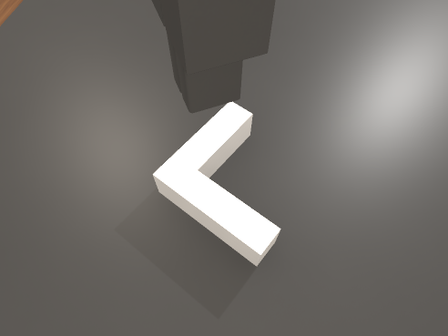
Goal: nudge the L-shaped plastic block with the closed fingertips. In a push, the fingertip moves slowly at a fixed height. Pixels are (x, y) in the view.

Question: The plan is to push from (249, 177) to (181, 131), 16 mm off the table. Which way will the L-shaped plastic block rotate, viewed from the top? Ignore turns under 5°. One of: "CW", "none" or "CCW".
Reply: CCW
